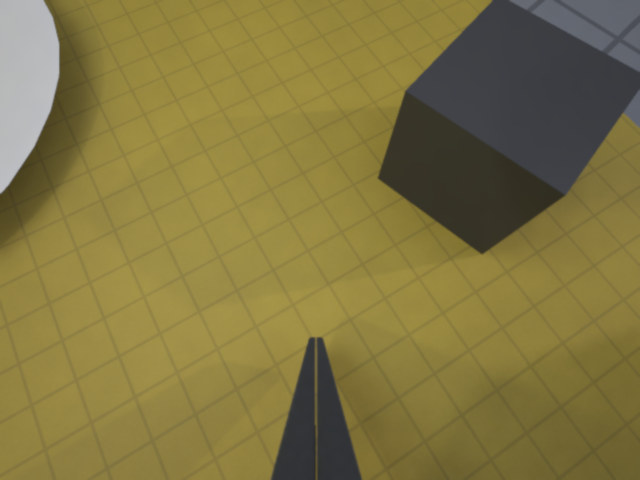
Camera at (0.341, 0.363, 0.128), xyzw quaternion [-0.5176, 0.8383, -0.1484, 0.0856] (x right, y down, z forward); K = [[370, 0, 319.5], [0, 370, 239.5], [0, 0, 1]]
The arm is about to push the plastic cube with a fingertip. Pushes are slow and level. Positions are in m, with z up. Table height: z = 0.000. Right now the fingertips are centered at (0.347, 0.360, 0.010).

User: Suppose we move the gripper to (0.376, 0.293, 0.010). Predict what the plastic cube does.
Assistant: It slides along with almost no turn.

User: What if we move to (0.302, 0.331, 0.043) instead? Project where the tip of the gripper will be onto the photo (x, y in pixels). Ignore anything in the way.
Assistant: (547, 479)

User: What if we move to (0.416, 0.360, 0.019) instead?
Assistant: (225, 158)
